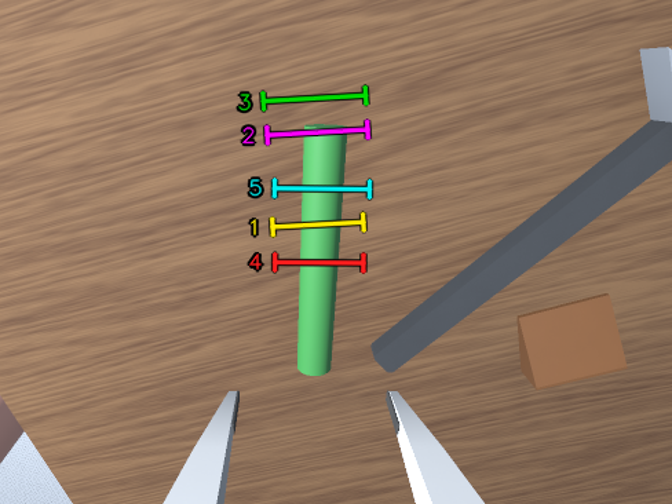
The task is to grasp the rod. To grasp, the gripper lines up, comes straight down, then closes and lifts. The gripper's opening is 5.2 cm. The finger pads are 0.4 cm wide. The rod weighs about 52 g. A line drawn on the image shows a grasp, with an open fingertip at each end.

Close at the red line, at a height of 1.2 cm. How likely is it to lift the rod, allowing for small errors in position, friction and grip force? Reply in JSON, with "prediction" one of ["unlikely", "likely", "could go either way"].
{"prediction": "likely"}
